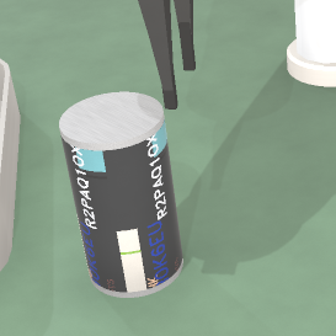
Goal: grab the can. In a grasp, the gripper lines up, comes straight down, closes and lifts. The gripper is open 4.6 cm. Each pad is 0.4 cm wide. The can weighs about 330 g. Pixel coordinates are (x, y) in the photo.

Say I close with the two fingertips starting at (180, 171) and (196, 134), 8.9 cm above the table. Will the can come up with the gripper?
No
